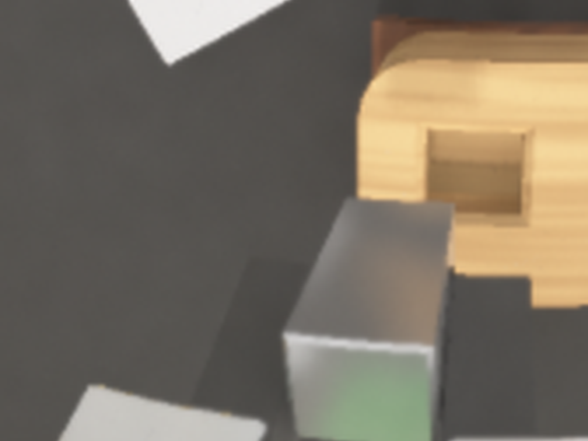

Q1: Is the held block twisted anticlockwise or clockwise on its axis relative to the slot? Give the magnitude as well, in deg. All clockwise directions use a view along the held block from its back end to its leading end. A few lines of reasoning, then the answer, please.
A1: Across its leading end, its midline runs from [353, 239] to [451, 245]
Matched to the slot, that would run from [353, 238] to [451, 246]
So it's rolled about 2° anticlockwise
Answer: 2 degrees anticlockwise
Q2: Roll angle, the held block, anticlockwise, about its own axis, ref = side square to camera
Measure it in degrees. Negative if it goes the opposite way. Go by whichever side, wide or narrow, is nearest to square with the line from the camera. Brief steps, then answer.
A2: Across its leading end, its midline runs from [353, 239] to [451, 245]
Square to the camera, that would run from [354, 230] to [450, 254]
So it's rolled about 13° anticlockwise
Answer: 13
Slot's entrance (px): [473, 176]
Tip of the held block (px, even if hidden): [402, 243]
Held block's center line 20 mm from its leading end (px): [384, 309]
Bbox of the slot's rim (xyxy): [423, 131, 524, 219]
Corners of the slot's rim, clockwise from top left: [425, 131], [524, 135], [520, 219], [423, 214]
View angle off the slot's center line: 23 degrees
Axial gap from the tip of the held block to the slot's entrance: 28.0 mm
